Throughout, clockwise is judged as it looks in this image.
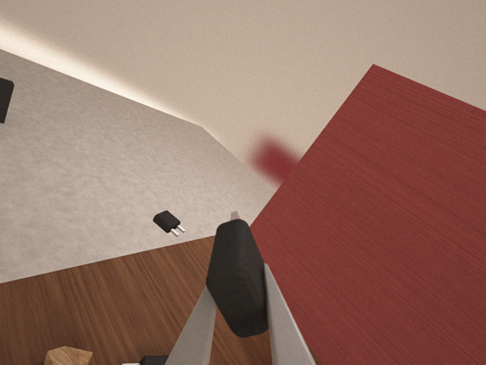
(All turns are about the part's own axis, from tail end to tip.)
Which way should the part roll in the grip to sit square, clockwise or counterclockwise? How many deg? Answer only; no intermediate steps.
21 degrees clockwise
